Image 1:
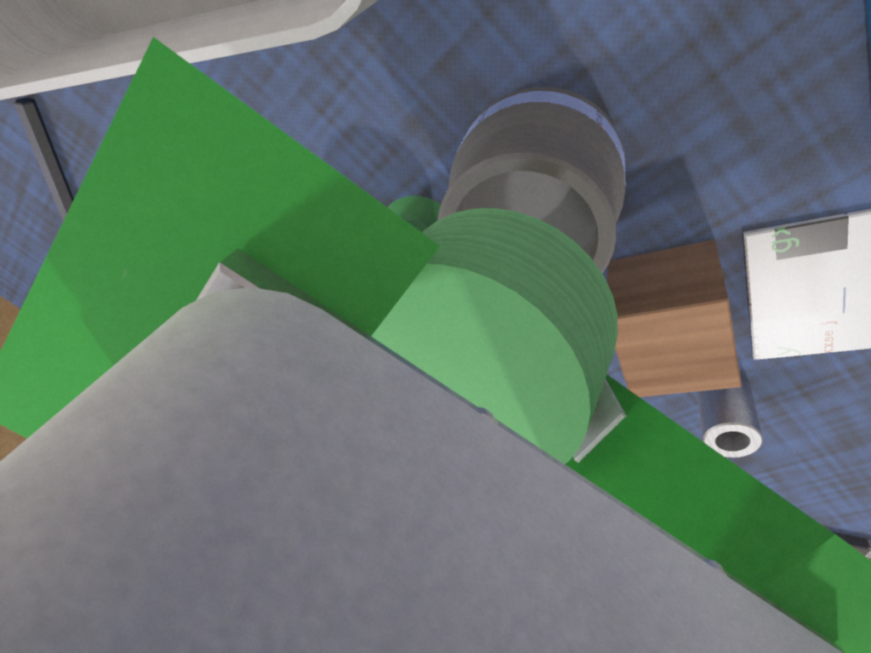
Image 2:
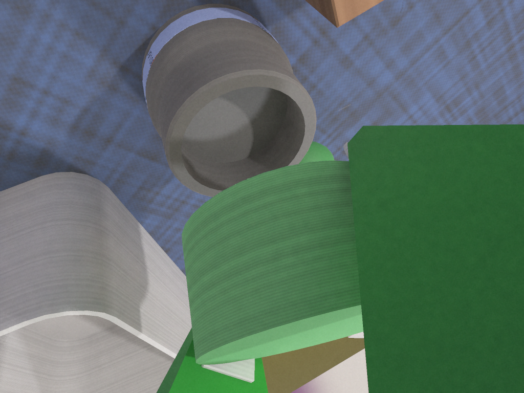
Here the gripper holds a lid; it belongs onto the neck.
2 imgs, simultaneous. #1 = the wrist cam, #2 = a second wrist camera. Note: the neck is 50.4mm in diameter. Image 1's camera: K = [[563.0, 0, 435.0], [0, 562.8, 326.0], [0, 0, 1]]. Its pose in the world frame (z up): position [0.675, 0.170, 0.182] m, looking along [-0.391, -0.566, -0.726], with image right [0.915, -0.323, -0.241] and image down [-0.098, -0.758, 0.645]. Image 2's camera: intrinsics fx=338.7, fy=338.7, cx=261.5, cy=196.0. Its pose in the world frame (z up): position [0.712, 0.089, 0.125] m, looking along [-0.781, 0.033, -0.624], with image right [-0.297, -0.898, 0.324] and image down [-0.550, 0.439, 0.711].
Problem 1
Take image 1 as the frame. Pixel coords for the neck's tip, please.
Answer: [522, 239]
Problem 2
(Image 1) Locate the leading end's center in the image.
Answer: [500, 315]
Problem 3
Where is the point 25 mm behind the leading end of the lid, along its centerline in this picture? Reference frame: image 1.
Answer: [460, 376]
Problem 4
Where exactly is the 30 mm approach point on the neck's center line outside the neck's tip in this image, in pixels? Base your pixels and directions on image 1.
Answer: [507, 304]
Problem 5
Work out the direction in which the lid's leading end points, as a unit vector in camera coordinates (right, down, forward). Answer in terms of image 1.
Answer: [0.43, -0.52, 0.74]
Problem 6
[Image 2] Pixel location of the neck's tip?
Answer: [246, 145]
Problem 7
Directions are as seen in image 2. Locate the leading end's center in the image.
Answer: [287, 223]
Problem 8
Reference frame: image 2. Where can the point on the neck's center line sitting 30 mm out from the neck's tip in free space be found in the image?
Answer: [279, 214]
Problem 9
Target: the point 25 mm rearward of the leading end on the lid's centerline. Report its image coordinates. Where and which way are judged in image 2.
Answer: [315, 320]
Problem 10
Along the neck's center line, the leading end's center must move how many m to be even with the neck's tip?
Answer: 0.033 m
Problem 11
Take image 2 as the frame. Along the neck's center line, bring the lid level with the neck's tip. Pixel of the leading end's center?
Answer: [250, 146]
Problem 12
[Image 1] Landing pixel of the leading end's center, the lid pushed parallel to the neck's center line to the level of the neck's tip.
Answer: [518, 243]
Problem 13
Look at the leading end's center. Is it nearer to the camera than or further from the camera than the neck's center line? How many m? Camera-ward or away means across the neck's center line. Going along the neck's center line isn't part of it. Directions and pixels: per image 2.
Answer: further, 0.001 m
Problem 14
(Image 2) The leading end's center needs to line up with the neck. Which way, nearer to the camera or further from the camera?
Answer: nearer
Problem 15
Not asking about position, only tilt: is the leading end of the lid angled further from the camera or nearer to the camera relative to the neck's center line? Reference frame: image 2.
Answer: nearer
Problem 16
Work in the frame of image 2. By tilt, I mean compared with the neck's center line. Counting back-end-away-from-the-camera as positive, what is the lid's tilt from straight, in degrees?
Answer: 9.0 degrees
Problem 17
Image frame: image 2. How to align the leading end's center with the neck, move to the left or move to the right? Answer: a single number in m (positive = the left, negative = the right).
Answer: 0.001
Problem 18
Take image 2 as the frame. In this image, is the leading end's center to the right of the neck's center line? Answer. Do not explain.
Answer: yes
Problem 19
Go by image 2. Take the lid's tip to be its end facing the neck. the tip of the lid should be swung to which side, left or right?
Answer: left
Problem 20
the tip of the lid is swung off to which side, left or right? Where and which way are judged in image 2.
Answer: right
